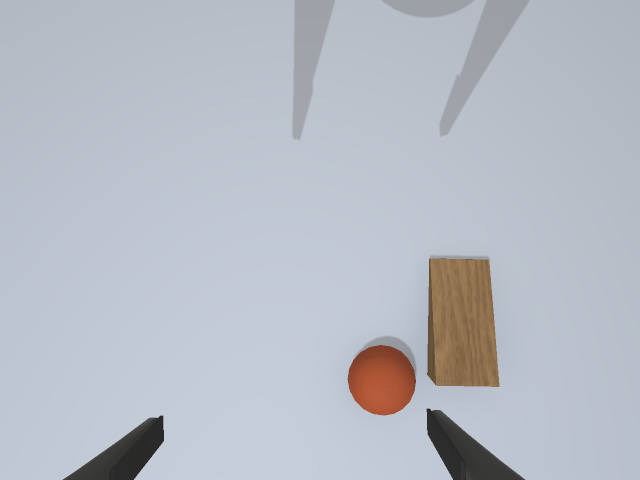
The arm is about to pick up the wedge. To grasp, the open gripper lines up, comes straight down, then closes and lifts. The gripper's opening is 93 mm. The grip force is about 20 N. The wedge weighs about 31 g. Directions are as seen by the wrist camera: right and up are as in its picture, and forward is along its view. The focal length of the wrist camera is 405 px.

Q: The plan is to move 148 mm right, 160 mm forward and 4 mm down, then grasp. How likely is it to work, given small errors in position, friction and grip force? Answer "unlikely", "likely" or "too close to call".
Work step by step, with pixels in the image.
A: Open fingertips: (443, 333) and (567, 330)
Their height above the table: 4 mm
Way in: a finger hits the wedge at (448, 343).
Answer: unlikely

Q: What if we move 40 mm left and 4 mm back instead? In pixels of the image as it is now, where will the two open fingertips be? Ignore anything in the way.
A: (44, 433) and (314, 425)

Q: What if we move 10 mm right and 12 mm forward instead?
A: (202, 413) and (444, 406)

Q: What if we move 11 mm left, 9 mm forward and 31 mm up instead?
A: (143, 335) and (391, 328)

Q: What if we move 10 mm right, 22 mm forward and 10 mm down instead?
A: (209, 427) and (437, 421)

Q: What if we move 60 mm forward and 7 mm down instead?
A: (210, 386) and (395, 381)

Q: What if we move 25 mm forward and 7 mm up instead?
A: (187, 382) and (410, 376)

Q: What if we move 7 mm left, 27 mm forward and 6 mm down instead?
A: (171, 412) and (393, 406)
